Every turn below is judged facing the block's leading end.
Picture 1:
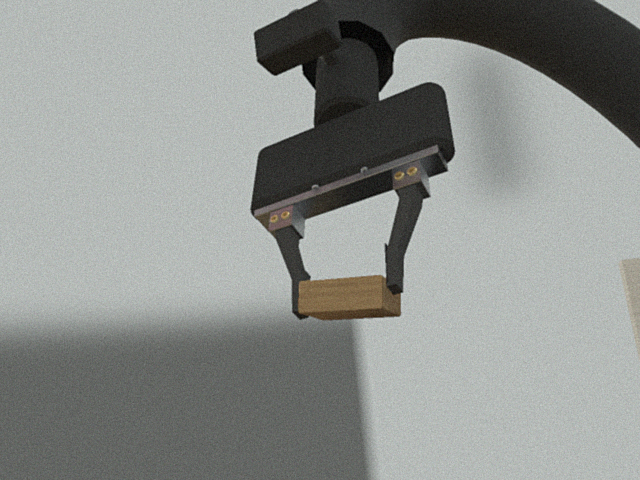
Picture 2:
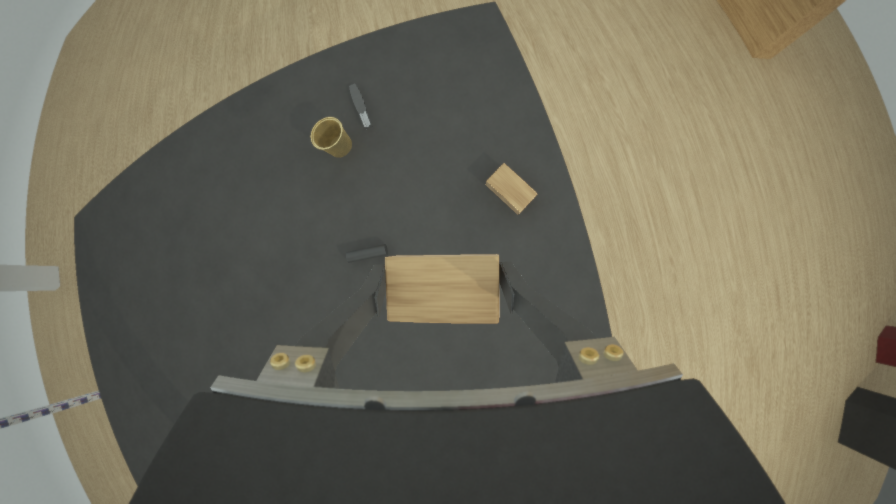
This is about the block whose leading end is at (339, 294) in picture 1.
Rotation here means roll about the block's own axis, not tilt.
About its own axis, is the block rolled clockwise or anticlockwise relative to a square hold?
Clockwise
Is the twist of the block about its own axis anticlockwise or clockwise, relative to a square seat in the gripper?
Clockwise
